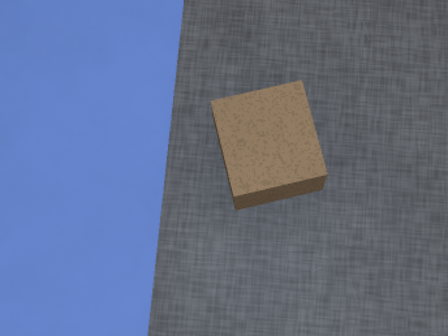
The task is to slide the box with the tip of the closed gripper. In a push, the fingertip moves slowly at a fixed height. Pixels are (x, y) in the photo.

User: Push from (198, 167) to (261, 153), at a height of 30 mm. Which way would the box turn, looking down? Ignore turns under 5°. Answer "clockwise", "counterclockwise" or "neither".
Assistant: counterclockwise
